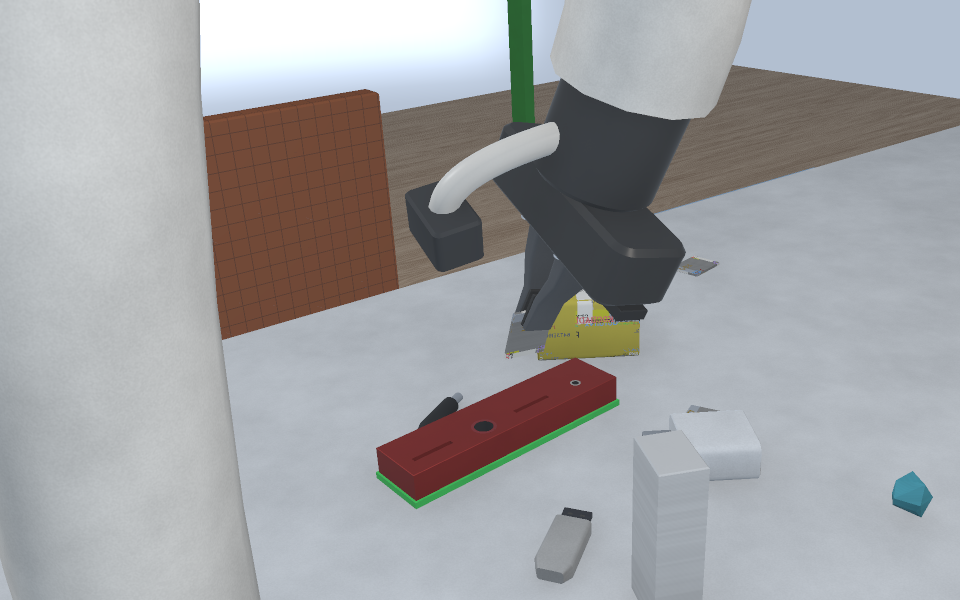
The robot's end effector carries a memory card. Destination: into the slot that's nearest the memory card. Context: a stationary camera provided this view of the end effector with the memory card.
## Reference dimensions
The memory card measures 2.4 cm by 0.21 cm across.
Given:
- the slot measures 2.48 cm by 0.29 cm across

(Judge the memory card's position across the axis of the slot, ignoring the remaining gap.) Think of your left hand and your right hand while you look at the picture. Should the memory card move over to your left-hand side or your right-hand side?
It should move over to the right-hand side.
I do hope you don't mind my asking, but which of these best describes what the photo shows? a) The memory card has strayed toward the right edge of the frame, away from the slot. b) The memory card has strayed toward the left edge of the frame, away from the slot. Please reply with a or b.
b
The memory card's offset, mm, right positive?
-3.1 mm
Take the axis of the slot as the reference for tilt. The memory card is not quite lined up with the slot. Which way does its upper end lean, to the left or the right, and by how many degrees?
To the right, 12°
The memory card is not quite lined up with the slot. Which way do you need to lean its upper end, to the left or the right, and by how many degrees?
To the left, 12°
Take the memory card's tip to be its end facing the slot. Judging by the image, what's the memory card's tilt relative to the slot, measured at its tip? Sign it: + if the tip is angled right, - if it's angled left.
-12°
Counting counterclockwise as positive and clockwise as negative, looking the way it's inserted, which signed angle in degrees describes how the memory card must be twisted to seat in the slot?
12°
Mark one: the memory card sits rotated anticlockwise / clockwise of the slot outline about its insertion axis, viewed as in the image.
clockwise
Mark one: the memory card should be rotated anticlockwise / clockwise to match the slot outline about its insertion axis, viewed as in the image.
anticlockwise
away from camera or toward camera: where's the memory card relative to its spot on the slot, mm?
away from camera, 1.9 mm
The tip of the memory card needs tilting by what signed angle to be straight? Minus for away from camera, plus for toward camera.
+15°
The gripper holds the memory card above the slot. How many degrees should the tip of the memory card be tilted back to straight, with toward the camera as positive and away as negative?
+15°
